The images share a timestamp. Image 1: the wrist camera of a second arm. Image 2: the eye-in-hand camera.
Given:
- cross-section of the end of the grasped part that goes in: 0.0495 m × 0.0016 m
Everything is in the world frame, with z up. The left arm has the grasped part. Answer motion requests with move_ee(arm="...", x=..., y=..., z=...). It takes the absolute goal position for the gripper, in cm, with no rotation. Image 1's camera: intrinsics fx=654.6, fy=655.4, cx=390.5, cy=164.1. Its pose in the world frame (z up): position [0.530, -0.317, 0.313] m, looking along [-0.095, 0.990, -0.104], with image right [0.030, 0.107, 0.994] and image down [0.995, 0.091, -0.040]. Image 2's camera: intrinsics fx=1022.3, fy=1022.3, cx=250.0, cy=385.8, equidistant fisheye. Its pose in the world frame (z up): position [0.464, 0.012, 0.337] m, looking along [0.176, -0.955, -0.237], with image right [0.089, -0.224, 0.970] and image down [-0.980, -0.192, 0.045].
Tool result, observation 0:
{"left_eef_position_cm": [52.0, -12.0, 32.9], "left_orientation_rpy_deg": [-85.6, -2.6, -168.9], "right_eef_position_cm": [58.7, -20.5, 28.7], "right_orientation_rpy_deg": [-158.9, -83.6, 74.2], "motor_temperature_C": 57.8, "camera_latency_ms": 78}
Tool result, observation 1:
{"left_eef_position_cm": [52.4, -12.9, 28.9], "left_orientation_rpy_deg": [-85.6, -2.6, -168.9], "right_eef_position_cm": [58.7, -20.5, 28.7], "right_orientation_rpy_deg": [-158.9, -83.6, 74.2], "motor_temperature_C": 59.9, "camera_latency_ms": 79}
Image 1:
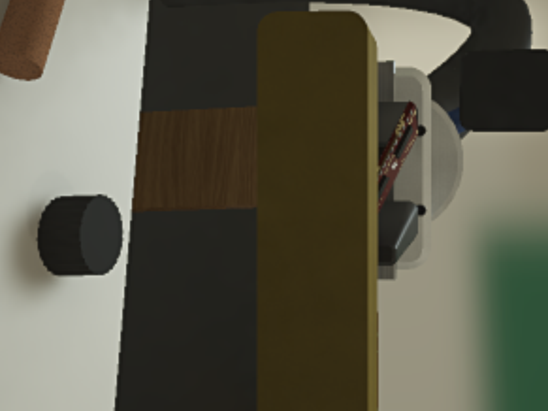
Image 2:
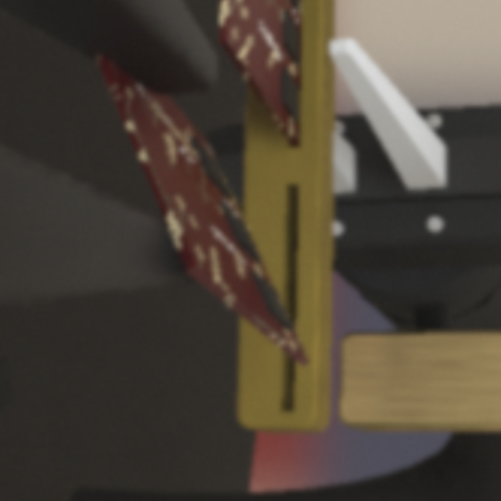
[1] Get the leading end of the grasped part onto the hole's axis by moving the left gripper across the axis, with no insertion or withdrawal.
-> move_ee(arm="left", x=52.1, y=-12.9, z=28.9)
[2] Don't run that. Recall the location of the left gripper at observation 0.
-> [52.0, -12.0, 32.9]
